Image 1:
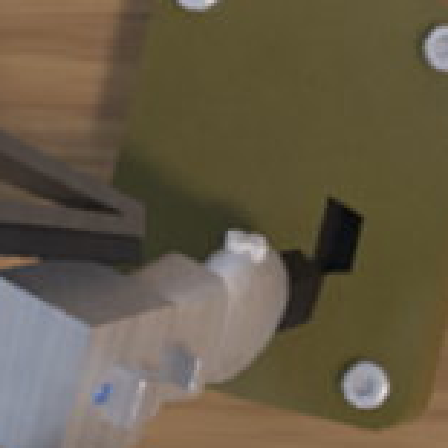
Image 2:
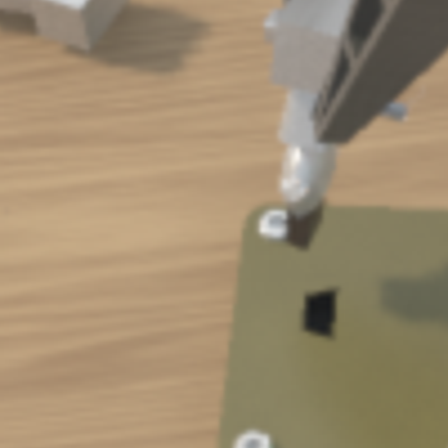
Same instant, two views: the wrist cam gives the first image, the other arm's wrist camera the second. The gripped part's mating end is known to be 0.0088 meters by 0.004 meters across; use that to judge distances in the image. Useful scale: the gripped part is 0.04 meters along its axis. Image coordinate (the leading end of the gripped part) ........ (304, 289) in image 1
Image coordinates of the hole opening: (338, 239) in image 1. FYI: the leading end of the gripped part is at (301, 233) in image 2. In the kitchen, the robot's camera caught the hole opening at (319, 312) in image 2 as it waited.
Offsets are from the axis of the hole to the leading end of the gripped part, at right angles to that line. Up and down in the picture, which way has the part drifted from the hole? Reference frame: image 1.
Down
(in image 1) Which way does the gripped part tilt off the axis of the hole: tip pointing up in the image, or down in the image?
Up
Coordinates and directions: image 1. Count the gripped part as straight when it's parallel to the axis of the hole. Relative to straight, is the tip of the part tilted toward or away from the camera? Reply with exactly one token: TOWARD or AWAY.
TOWARD
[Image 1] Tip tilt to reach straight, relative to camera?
9° away from the camera.
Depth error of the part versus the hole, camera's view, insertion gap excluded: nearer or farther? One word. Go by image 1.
nearer
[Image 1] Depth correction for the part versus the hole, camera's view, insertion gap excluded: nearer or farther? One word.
farther
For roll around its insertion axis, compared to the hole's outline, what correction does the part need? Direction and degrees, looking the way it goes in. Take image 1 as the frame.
Counterclockwise 12°
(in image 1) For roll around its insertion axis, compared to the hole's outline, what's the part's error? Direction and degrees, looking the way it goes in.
Clockwise 12°
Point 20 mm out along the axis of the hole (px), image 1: (262, 222)
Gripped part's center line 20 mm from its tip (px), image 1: (183, 326)
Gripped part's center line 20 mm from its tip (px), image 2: (314, 125)
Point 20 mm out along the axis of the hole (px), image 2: (312, 234)
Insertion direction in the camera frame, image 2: [-0.09, 0.55, 0.83]
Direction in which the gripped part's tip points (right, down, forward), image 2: [-0.20, 0.75, 0.63]
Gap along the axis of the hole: 12.0 mm
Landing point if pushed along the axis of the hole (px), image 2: (305, 280)
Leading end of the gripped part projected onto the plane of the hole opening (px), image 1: (346, 294)
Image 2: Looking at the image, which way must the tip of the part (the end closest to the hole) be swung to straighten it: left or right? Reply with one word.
right
